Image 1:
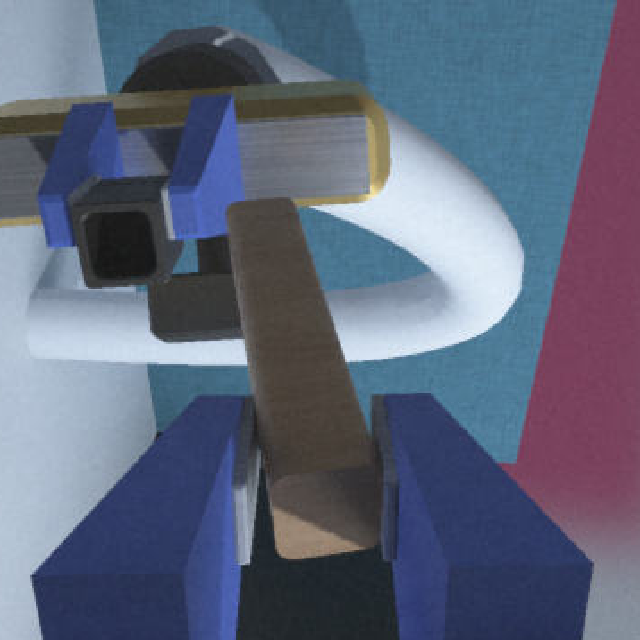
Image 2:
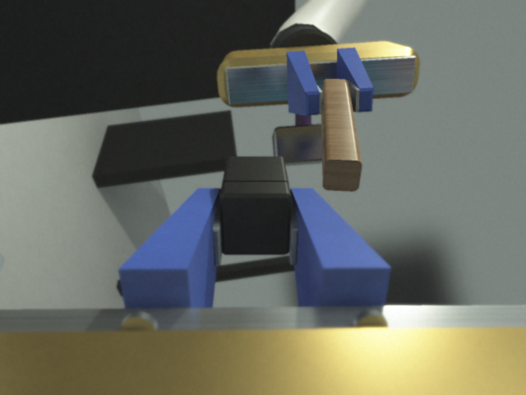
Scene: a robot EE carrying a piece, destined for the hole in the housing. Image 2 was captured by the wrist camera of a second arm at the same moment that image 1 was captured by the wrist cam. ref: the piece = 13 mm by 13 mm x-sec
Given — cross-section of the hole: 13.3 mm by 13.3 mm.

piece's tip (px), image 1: x=263, y=232
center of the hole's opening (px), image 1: x=119, y=245
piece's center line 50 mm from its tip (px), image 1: x=297, y=378
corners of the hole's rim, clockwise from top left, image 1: x=80, y=214, x=147, y=210, x=157, y=275, x=93, y=279
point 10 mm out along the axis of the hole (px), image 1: x=110, y=258
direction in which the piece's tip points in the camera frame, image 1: [-0.18, -0.59, 0.78]
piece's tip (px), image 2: x=341, y=175
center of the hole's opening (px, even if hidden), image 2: x=255, y=182
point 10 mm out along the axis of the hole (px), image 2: x=255, y=171
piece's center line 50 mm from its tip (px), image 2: x=336, y=116
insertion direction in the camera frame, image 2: [0.02, 0.43, -0.90]
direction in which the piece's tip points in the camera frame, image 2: [-0.10, 0.59, -0.80]
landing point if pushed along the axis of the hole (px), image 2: x=352, y=196
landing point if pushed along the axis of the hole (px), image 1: x=266, y=212

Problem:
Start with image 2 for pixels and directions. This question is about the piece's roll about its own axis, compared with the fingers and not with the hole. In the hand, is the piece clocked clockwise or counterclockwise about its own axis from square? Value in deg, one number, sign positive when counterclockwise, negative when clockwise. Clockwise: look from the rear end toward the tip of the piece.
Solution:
2

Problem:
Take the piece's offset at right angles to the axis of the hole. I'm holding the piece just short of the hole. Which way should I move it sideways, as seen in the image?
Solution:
Left.

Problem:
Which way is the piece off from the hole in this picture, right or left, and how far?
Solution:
Right, 28.0 mm

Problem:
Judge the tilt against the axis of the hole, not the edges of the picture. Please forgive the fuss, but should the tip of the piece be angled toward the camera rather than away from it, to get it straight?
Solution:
Yes

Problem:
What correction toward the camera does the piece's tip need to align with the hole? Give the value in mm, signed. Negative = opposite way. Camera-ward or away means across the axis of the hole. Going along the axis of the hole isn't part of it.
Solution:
13.1

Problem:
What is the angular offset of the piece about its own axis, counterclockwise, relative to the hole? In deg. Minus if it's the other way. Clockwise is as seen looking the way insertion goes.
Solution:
-1

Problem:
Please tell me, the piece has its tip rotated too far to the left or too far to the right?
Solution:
Too far to the left.

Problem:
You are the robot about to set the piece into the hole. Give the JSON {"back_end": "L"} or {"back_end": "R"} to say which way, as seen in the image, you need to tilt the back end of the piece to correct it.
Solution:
{"back_end": "L"}

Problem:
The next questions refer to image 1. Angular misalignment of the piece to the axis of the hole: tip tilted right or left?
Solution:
left
